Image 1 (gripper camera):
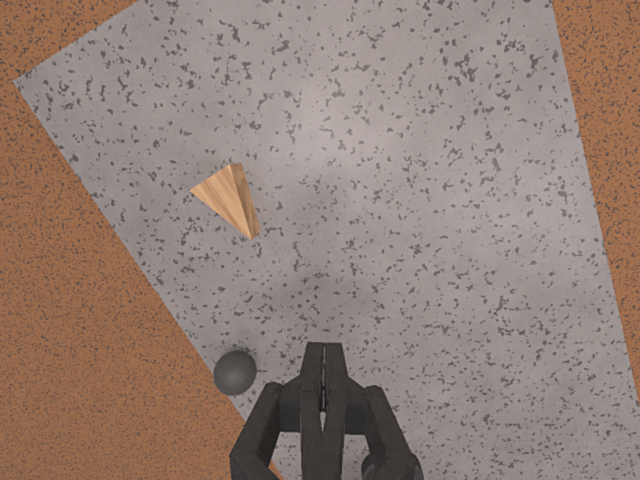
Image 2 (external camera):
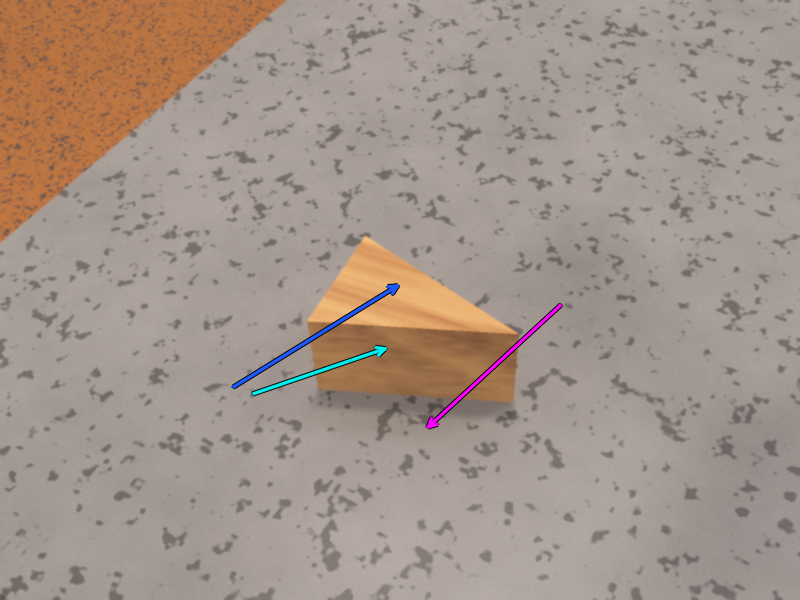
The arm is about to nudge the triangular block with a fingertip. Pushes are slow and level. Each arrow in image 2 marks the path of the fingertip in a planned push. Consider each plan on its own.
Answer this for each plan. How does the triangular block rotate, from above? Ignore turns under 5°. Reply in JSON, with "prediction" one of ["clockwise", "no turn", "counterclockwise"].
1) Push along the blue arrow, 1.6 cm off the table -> {"prediction": "clockwise"}
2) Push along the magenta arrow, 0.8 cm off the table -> {"prediction": "clockwise"}
